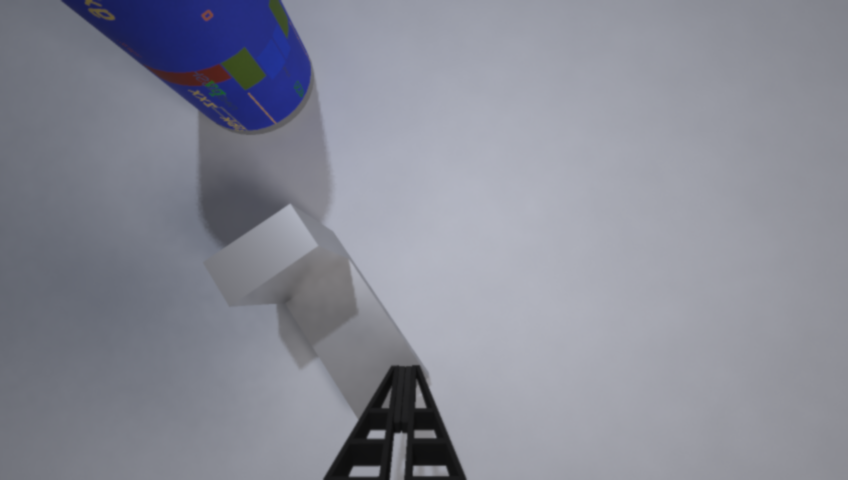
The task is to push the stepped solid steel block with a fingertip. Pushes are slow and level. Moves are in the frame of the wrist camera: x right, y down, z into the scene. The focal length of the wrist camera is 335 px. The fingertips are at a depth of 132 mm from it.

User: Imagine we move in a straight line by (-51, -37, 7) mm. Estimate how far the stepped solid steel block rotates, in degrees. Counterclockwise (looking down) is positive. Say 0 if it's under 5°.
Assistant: 0

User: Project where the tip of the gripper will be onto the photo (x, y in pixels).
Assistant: (284, 275)

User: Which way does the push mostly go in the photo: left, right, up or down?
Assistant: left

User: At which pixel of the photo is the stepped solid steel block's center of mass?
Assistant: (318, 292)

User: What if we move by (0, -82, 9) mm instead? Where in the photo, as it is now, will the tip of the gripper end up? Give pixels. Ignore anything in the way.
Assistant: (407, 166)

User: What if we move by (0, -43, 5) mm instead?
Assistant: (406, 261)

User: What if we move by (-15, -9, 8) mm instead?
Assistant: (370, 341)

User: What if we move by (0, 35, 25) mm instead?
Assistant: (408, 425)

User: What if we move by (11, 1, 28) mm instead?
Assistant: (432, 350)

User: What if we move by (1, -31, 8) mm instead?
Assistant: (409, 289)
